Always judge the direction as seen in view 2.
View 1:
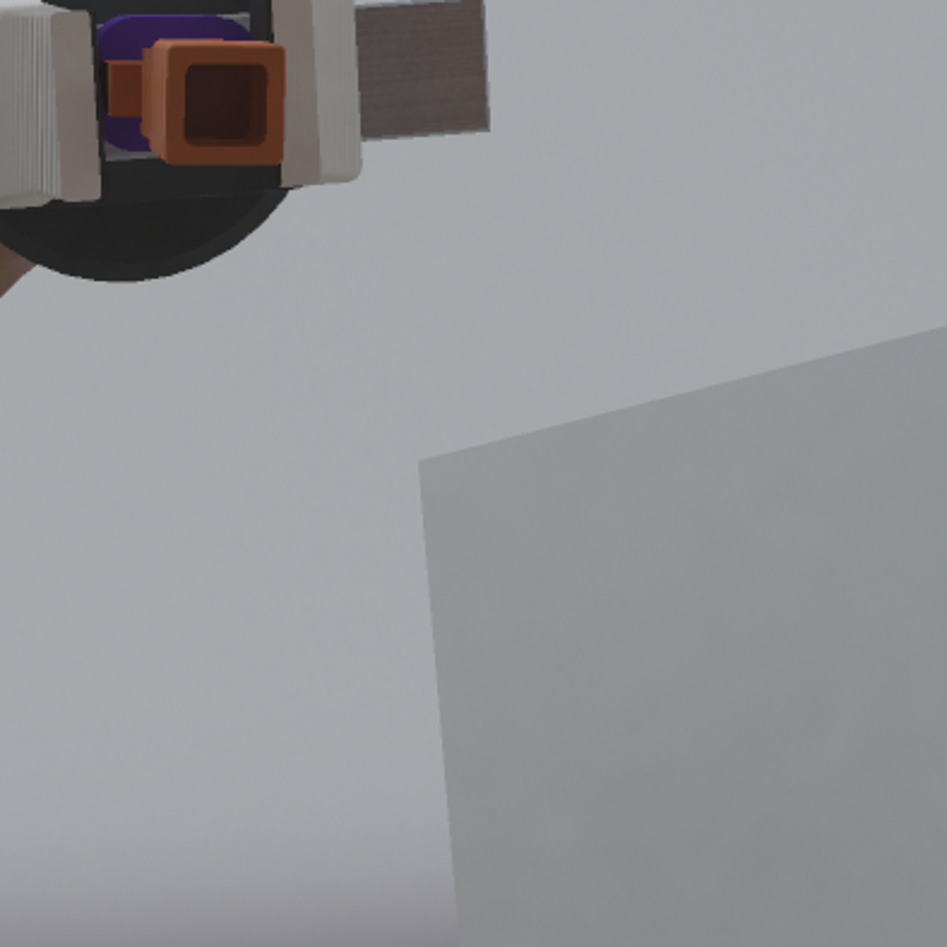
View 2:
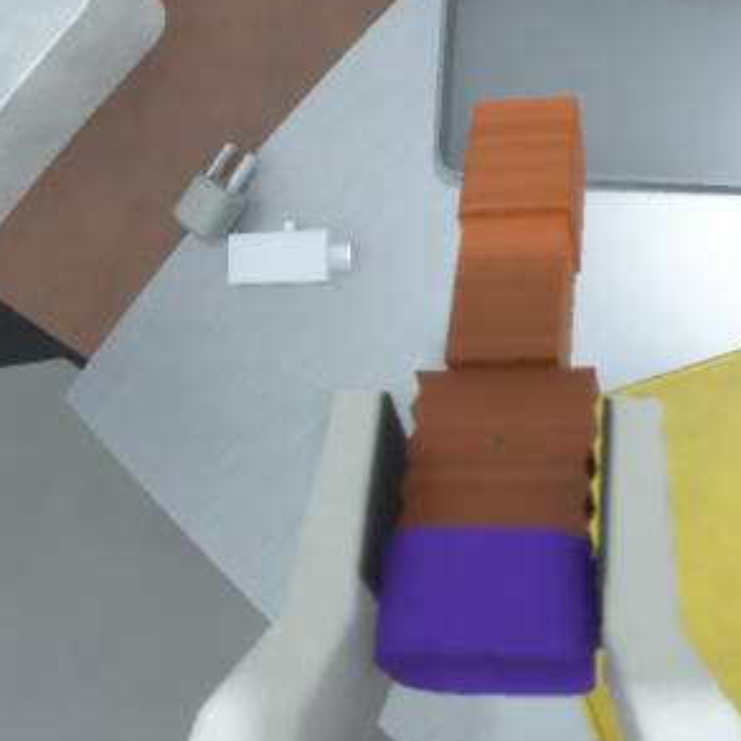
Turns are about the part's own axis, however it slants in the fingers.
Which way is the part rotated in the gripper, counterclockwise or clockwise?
counterclockwise
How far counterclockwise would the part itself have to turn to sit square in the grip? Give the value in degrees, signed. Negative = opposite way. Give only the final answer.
-5
